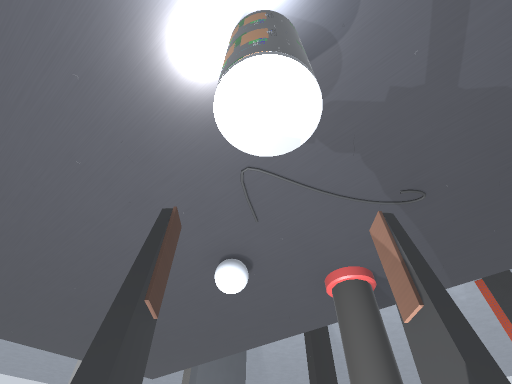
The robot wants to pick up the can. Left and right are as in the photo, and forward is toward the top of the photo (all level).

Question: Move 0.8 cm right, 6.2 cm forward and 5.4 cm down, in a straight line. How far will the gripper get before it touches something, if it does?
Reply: All the way
